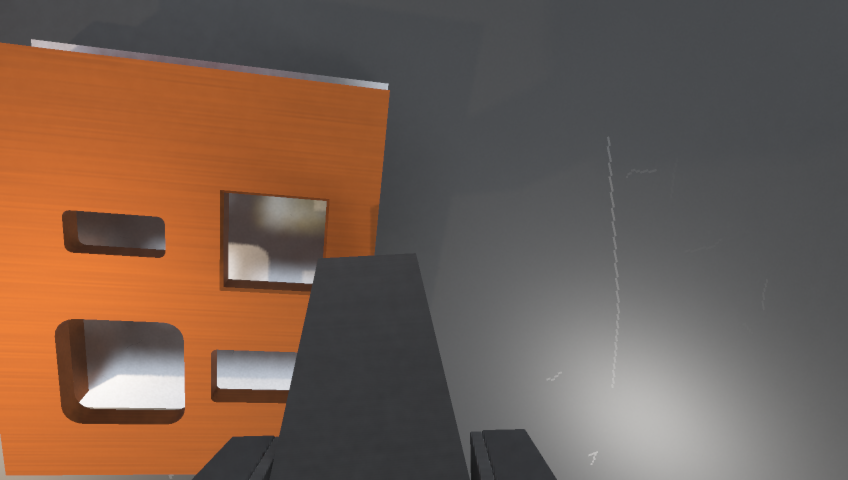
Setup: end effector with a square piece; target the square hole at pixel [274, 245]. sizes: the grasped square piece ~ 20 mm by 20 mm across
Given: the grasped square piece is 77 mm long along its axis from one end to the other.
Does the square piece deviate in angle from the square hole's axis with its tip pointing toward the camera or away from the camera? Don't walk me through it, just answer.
toward
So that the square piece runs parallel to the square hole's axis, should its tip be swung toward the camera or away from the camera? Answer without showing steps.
away
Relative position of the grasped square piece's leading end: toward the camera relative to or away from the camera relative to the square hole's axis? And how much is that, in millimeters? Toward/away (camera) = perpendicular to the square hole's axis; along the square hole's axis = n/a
4 mm away
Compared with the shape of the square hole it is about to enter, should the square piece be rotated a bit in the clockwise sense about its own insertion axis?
Yes
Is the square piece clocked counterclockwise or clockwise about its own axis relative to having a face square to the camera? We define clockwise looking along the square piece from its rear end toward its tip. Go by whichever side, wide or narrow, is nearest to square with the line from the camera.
counterclockwise
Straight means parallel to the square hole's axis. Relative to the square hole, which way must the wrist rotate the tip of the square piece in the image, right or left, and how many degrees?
Left, 2 degrees
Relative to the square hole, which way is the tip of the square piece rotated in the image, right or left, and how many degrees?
Right, 2 degrees
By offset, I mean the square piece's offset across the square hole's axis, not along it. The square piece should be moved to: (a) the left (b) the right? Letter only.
a
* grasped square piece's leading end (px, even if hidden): [370, 297]
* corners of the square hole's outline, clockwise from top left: [223, 193], [326, 201], [320, 293], [222, 288]
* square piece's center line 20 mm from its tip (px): [370, 350]
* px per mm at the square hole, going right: 4.4
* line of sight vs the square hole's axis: 18 degrees
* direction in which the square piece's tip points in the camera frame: [-0.10, -0.38, 0.92]
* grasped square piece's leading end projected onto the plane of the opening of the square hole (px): [366, 272]
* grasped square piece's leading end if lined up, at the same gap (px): [263, 268]
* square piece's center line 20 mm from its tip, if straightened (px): [375, 340]
